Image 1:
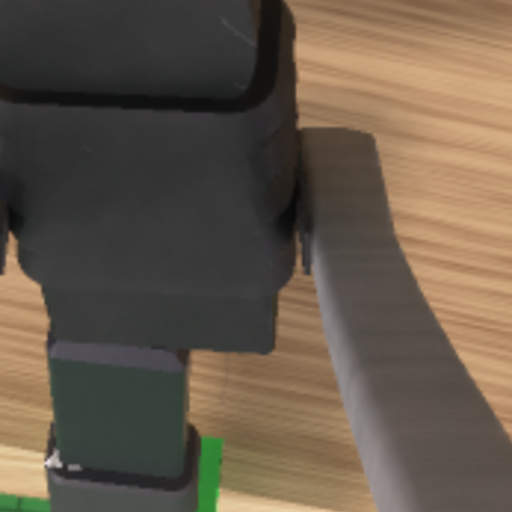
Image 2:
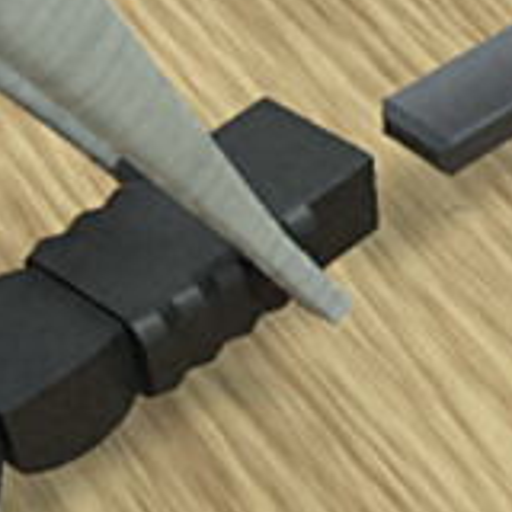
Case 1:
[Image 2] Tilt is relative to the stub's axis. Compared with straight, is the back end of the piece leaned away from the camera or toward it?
Toward the camera
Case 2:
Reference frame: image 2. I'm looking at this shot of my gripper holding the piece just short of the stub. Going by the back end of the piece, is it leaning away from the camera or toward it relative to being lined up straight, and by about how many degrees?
Toward the camera, 2.3°
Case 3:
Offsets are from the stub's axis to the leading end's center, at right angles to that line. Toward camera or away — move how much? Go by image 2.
3 mm toward the camera.
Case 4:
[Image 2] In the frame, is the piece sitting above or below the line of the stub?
Above
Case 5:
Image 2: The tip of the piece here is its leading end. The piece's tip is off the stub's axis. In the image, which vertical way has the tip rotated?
Up
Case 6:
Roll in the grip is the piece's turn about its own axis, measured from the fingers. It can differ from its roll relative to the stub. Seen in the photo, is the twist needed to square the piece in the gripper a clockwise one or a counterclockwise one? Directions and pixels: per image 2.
It's a counterclockwise twist.
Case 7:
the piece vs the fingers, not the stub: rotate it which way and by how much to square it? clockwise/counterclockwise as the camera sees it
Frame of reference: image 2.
counterclockwise, 5.9°
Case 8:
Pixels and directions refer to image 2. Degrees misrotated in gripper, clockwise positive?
+5.9°
